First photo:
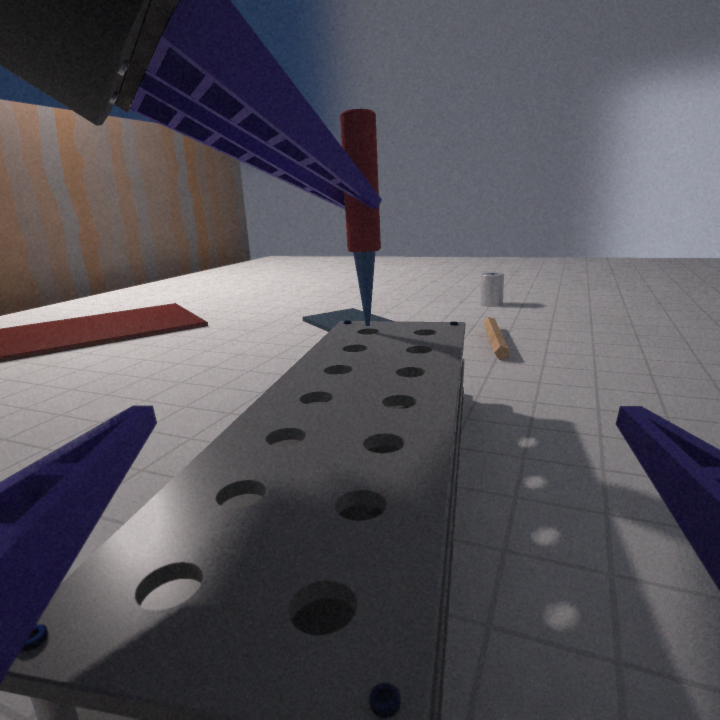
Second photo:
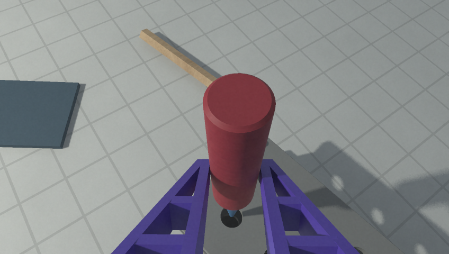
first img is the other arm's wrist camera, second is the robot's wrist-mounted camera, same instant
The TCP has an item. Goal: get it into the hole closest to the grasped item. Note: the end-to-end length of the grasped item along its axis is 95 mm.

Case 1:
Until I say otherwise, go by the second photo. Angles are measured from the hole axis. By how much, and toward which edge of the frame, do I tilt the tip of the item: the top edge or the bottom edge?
2° toward the top edge
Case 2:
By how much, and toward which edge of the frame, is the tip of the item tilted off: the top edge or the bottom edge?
2° toward the bottom edge
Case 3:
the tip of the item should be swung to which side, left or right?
left
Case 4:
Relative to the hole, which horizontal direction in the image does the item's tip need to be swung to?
Left
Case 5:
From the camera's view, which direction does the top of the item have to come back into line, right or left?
Right
